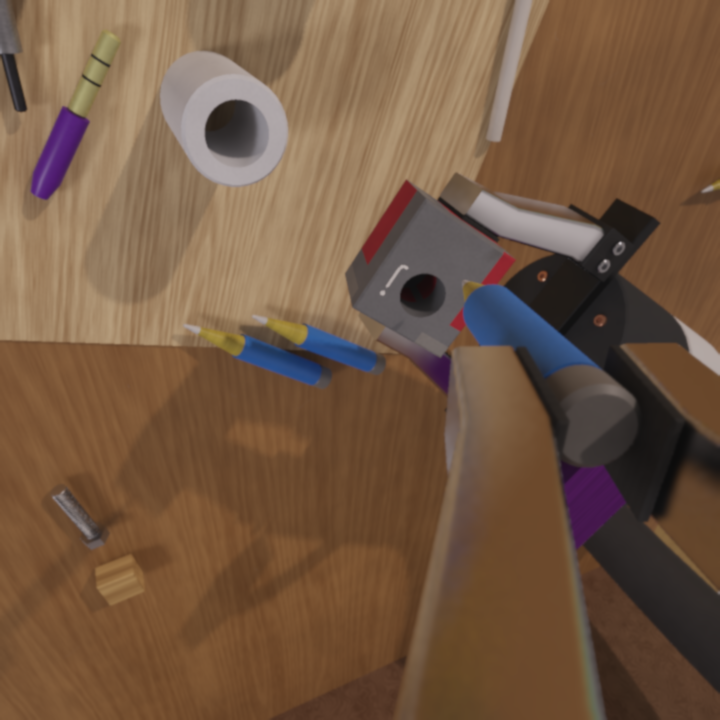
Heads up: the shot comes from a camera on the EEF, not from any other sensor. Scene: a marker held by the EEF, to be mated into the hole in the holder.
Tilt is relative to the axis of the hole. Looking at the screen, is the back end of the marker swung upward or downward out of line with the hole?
upward
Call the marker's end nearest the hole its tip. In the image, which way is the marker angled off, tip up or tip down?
Tip down
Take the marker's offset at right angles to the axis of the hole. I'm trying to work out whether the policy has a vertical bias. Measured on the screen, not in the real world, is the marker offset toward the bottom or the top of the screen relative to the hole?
Top
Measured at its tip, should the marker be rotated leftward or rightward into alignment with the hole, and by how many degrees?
Leftward, 4°
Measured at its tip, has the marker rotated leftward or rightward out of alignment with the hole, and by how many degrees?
Rightward, 4°
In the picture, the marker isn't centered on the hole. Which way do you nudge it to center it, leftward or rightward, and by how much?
Leftward, 9.3 mm
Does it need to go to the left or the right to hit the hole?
left
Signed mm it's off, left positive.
-9.3 mm
